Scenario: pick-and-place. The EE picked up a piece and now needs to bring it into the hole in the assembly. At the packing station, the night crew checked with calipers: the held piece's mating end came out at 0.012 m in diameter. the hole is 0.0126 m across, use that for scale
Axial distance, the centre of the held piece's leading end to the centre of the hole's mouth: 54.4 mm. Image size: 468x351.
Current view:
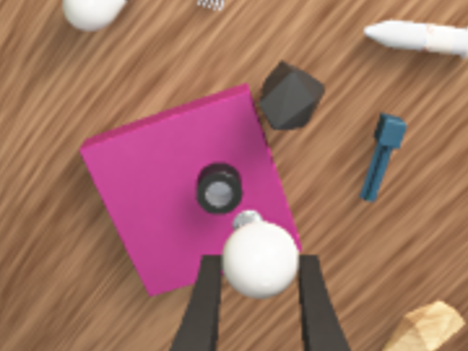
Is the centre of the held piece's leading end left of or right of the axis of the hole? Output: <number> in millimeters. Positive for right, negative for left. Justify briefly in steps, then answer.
Leading end at (247, 223), hole at (219, 194)
Gap along the axis ≈ 54.4 mm
Pushed straight in, it lands at (242, 168)
Its miss has a component of 24.6 px right
Scale that way ≈ 2.14 px/mm
Offset = 24.6 / 2.14 = 11.5 mm
So: 11.5

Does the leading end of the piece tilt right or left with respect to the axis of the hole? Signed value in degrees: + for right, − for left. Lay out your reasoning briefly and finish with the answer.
Leading end at (247, 223)
30 mm back along its center line: (261, 264)
If it were straight, that would be at (251, 265)
The difference has a component of 9.6 px right
At about 2.93 px/mm, that's 9.6 / 2.93 = 3.3 mm
Its rear end leans asin(3.3 / 30) = 6° that way, so its leading end points left
So: -6

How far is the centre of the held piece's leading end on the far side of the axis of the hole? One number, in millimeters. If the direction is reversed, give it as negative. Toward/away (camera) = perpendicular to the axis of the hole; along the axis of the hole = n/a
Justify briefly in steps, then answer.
Leading end at (247, 223), hole at (219, 194)
Gap along the axis ≈ 54.4 mm
Pushed straight in, it lands at (242, 168)
Its miss has a component of 25.0 px toward the camera
Scale that way ≈ 1.95 px/mm
Offset = 25.0 / 1.95 = 12.8 mm
So: -12.8

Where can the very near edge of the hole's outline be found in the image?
(218, 182)

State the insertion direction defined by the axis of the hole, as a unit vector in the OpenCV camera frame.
[-0.06, -0.48, 0.88]

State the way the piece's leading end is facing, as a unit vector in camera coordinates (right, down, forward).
[-0.17, -0.47, 0.87]
